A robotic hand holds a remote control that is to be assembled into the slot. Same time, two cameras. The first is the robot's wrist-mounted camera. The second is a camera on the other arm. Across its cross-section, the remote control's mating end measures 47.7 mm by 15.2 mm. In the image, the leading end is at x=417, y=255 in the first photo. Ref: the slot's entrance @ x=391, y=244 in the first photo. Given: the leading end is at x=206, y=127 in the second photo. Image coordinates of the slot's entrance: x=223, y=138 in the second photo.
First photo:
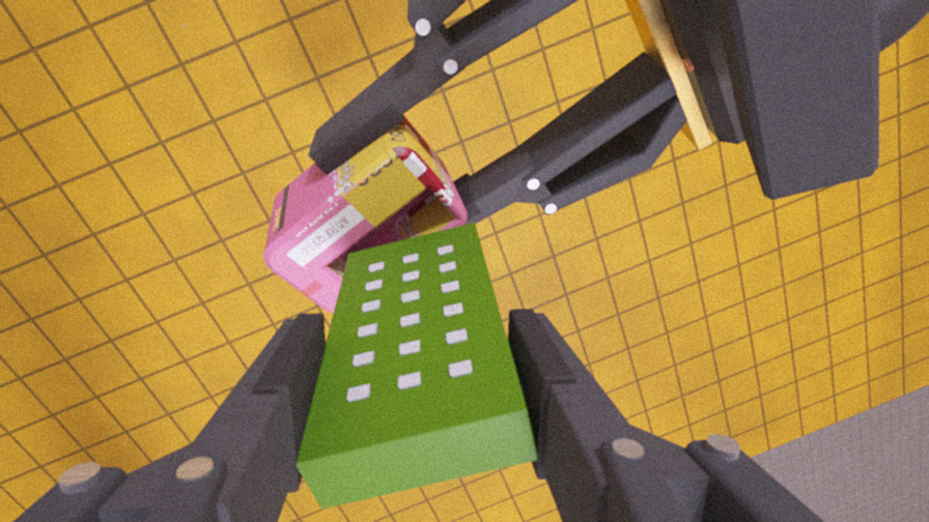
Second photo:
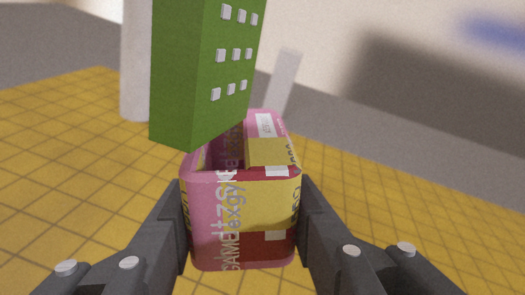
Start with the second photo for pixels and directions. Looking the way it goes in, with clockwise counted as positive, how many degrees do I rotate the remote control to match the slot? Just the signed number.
-23.4
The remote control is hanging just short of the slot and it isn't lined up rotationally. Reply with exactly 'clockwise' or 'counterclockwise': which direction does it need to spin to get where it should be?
counterclockwise
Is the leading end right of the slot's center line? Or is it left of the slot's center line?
left
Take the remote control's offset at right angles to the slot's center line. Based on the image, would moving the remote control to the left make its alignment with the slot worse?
Yes
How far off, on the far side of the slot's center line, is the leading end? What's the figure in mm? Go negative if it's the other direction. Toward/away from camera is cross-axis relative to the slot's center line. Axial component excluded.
-5.6
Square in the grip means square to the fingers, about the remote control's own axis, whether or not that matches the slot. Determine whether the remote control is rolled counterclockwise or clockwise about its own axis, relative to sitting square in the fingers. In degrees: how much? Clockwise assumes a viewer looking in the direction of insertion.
counterclockwise, 14.9 deg
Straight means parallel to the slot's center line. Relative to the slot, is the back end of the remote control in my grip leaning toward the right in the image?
Yes
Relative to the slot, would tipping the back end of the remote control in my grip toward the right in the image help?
No
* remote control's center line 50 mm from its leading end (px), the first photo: x=418, y=336
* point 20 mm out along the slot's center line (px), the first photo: x=397, y=275
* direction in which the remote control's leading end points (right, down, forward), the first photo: [-0.08, -0.47, 0.88]
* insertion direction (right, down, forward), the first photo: [-0.21, -0.57, 0.79]
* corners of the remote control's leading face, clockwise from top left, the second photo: x=148, y=140, x=216, y=109, x=246, y=118, x=189, y=154
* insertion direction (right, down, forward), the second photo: [-0.01, 0.90, 0.44]
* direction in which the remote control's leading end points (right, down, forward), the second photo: [-0.19, 0.90, 0.40]
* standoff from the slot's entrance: 7.7 mm
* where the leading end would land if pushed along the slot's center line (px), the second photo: x=207, y=145
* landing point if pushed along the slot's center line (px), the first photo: x=414, y=244
